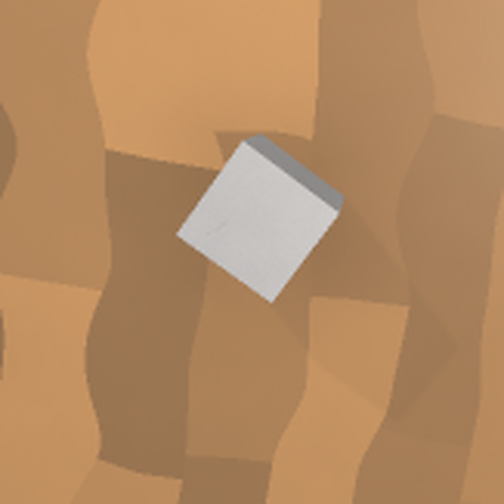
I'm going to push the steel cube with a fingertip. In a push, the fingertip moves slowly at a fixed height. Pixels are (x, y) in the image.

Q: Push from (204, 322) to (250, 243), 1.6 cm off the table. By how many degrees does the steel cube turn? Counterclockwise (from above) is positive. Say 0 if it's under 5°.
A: 0
